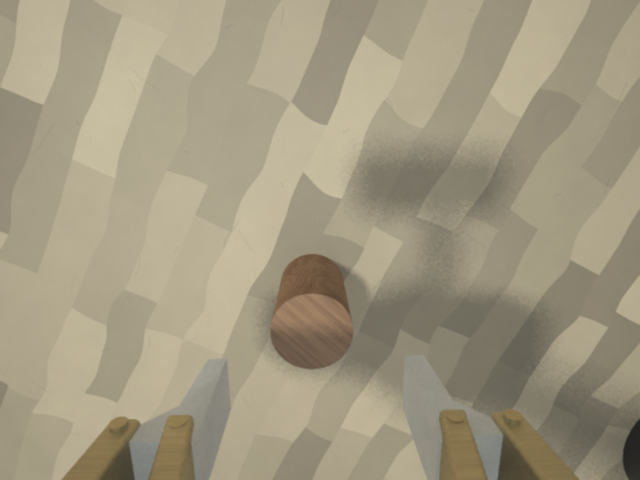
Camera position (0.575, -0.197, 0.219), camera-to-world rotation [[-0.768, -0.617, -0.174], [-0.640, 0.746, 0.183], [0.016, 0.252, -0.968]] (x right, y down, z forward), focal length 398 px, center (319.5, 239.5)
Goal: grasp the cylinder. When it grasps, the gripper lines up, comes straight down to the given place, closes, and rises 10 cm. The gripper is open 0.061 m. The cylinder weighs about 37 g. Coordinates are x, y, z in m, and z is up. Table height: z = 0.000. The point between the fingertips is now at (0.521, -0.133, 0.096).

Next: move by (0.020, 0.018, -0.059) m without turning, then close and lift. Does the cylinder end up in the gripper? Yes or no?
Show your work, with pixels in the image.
Open fingertips: (198, 314) and (322, 312)
Their height above the table: 0.038 m
Way in: a finger hits the cylinder at (324, 353).
Answer: No

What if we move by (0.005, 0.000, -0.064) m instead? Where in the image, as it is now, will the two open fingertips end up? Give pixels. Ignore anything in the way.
(247, 303) and (368, 301)

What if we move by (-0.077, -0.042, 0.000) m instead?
(470, 422) and (636, 419)

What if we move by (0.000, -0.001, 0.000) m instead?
(230, 383) and (404, 380)

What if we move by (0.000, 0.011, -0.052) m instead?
(236, 335) and (363, 333)

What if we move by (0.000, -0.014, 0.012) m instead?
(248, 378) and (442, 374)

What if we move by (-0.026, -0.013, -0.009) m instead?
(310, 386) and (471, 383)

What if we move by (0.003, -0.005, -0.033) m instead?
(246, 326) and (389, 324)
